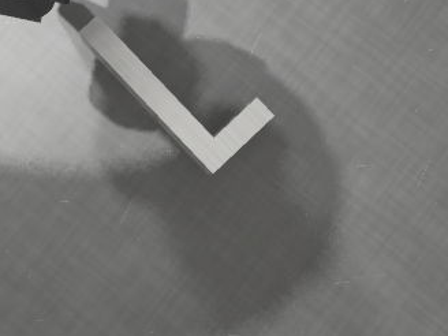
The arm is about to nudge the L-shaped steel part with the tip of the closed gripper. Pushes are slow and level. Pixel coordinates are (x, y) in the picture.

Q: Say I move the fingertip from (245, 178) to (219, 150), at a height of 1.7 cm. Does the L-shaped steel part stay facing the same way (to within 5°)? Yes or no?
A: Yes
